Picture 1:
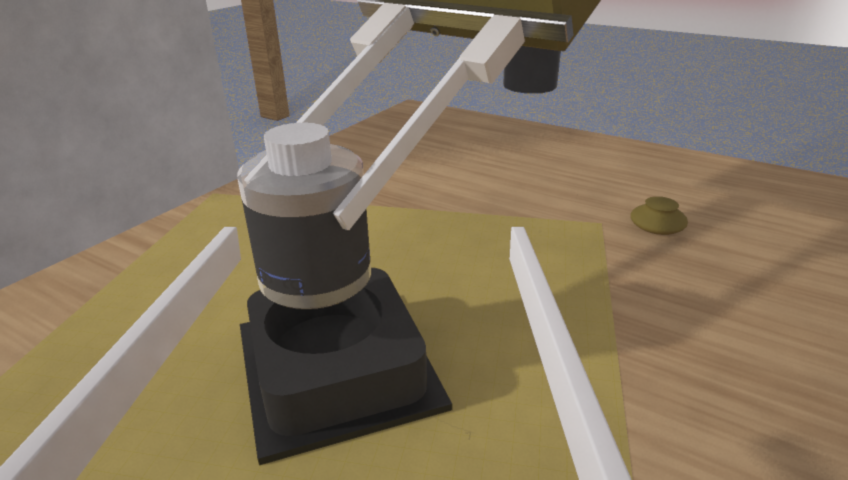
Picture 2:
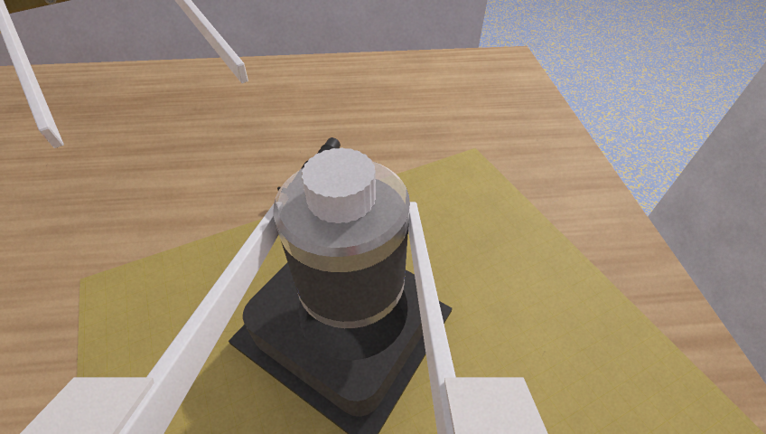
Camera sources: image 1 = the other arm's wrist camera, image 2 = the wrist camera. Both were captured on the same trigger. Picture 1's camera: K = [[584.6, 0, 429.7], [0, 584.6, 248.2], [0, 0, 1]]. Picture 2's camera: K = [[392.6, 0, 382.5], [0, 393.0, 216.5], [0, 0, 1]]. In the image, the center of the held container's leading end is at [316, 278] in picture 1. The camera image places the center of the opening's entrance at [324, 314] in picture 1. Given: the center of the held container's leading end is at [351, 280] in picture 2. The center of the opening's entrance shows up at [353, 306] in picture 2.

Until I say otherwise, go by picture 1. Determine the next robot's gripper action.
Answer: It's lined up and straight, so push it straight in.
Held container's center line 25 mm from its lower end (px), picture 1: [309, 227]
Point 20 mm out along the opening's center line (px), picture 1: [319, 277]
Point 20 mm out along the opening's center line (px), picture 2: [350, 284]
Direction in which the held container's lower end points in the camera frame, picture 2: [0.00, 0.66, 0.75]
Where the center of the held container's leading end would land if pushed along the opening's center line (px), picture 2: [353, 303]
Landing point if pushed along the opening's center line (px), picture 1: [321, 316]
